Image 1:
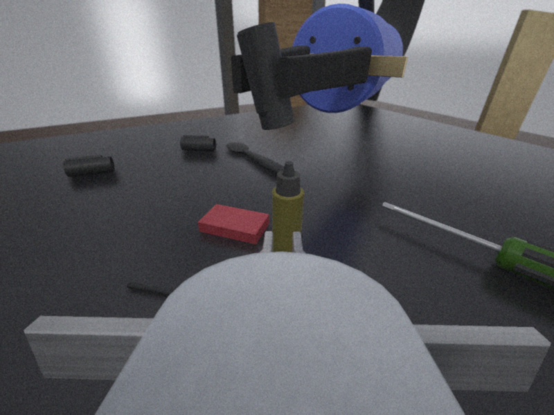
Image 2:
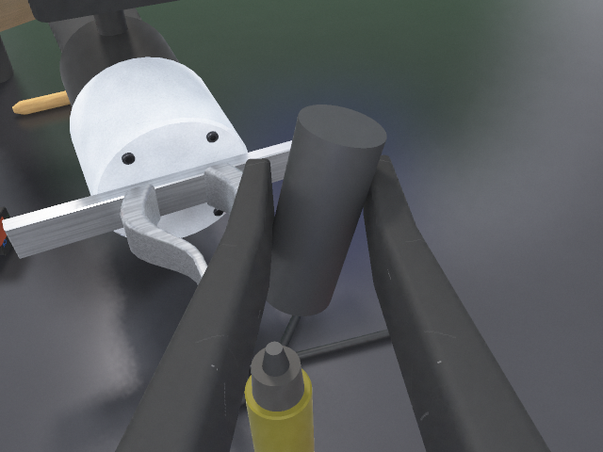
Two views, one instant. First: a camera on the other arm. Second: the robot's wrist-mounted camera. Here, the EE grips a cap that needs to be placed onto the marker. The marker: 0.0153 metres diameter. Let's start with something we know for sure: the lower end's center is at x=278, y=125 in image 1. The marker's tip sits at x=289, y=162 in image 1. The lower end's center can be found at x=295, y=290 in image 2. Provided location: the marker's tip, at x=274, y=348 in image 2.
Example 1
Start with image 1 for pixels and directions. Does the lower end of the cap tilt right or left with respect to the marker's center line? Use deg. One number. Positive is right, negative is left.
14

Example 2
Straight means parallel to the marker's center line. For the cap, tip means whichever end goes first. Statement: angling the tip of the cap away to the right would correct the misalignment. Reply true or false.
false

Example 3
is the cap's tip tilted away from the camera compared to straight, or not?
no

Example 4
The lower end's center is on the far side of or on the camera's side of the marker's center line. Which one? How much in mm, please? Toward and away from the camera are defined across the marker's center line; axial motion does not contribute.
far side, 2.0 mm

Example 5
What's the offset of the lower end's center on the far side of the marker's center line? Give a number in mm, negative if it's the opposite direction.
2.0
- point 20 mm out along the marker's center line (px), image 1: x=290, y=127
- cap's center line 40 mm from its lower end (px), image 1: x=258, y=40
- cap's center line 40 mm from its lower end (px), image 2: x=336, y=147
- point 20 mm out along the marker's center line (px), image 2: x=268, y=296
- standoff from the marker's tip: 20.8 mm
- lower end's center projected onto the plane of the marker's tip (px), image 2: x=298, y=344
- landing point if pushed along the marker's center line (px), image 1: x=277, y=161

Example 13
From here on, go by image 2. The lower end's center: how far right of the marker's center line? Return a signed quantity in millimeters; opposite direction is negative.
6.7

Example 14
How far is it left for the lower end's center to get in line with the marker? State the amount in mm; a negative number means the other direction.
6.7

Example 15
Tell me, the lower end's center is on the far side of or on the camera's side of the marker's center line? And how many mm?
far side, 0.6 mm
